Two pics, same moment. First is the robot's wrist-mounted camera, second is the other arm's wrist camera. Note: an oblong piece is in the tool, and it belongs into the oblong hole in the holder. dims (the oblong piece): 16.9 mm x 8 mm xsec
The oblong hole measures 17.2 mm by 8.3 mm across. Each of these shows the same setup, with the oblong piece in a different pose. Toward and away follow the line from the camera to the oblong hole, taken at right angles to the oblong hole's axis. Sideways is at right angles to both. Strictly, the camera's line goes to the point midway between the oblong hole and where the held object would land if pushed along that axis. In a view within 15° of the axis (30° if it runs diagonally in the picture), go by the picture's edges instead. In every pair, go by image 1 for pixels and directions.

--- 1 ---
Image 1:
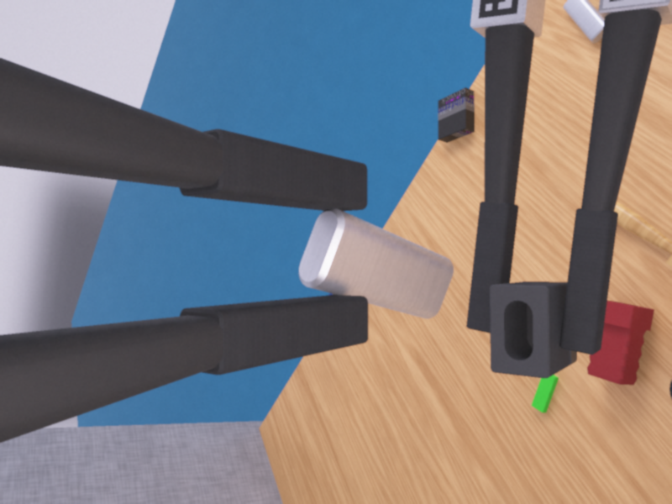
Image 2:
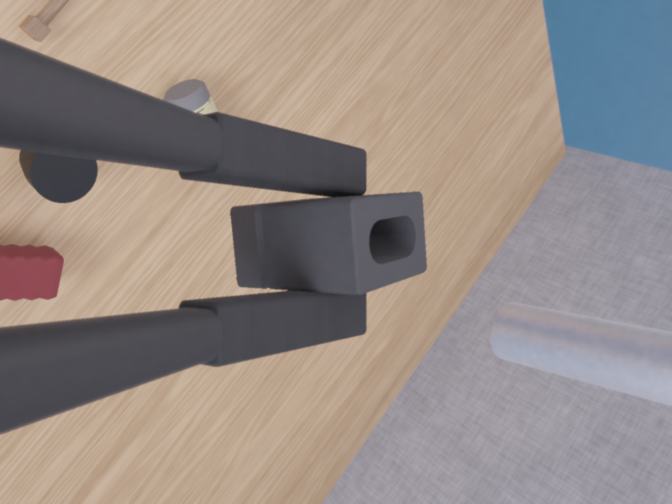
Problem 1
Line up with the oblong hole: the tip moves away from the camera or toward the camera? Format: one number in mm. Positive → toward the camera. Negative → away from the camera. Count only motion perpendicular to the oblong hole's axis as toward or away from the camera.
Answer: 9
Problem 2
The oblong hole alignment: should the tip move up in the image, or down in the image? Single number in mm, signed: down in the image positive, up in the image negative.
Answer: 15
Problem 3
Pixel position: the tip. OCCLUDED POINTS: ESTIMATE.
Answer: (435, 288)
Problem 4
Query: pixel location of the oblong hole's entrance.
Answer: (518, 330)
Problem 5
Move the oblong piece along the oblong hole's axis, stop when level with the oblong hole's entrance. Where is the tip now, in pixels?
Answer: (477, 284)

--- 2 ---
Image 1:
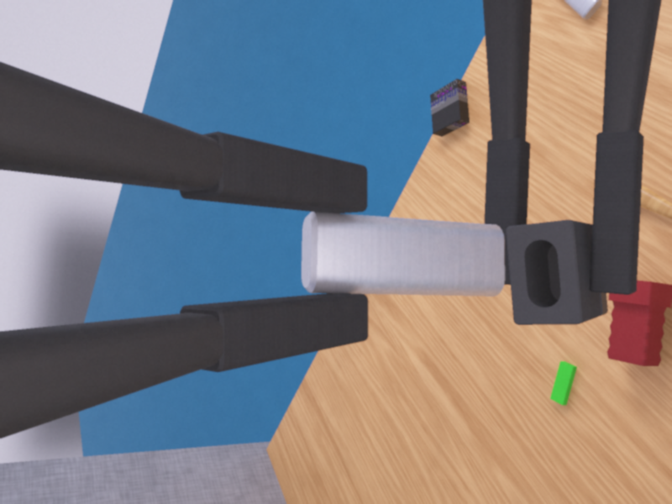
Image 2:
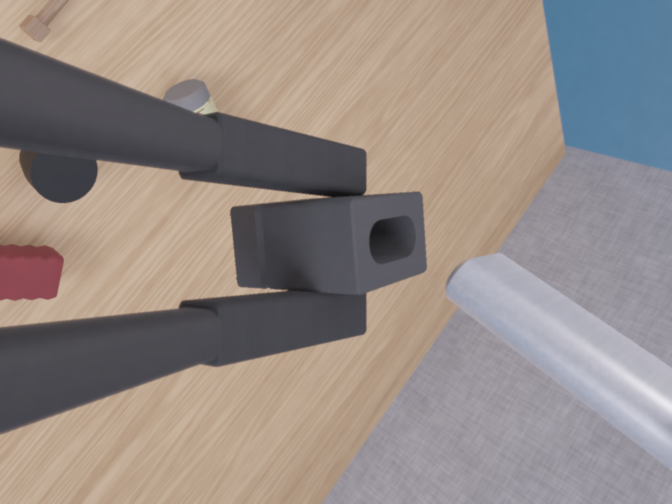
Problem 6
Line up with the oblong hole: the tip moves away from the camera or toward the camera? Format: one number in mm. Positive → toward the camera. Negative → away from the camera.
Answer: 5
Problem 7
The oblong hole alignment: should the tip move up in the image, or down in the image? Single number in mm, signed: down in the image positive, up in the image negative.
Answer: 4
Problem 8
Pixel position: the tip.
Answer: (496, 260)
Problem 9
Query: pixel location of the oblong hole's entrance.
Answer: (542, 273)
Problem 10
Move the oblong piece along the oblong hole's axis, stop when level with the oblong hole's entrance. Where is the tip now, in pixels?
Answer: (520, 260)

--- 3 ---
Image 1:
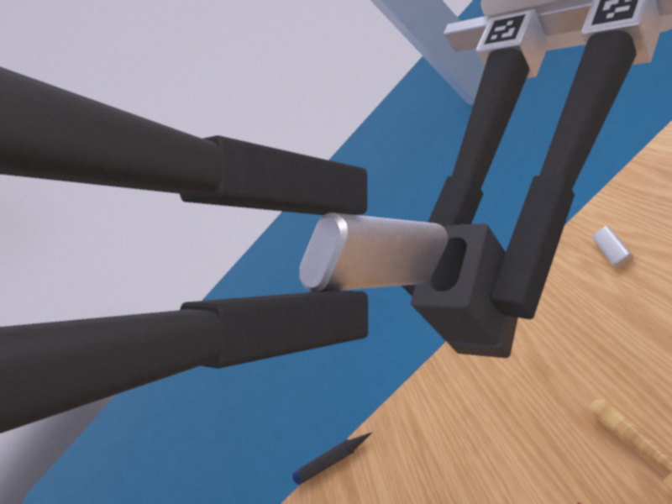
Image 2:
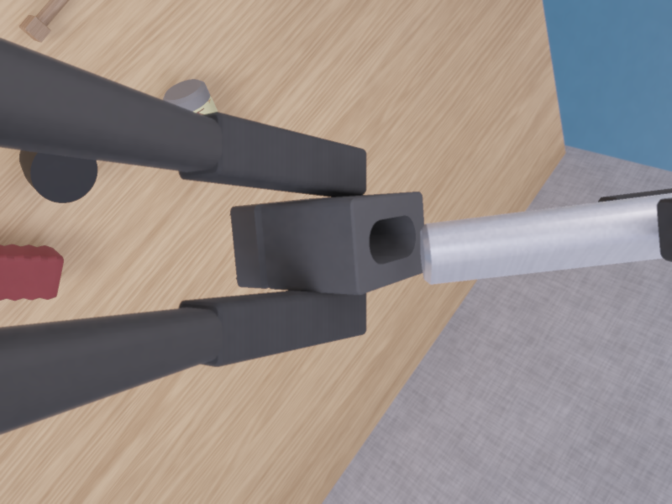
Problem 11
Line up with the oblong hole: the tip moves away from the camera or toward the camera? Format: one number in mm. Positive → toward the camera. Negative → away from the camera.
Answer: 2
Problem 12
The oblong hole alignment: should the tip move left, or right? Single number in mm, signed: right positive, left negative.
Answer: 3
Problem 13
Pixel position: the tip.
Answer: (428, 253)
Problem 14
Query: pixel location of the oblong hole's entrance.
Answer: (448, 263)
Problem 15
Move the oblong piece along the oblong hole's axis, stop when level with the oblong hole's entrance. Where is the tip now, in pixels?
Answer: (437, 265)
